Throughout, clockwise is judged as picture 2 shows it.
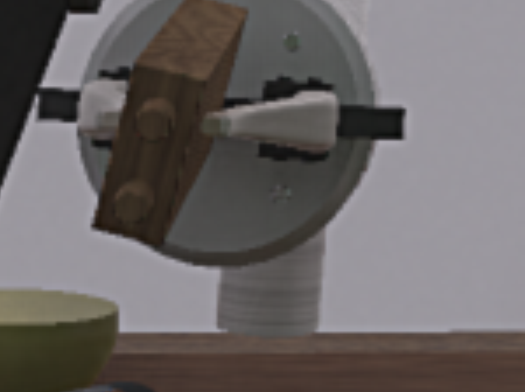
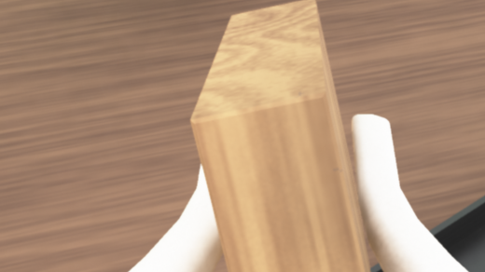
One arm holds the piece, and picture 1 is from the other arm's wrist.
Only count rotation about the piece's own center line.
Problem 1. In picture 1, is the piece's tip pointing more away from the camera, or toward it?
toward

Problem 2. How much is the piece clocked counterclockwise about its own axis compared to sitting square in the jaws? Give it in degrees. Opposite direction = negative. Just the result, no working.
12
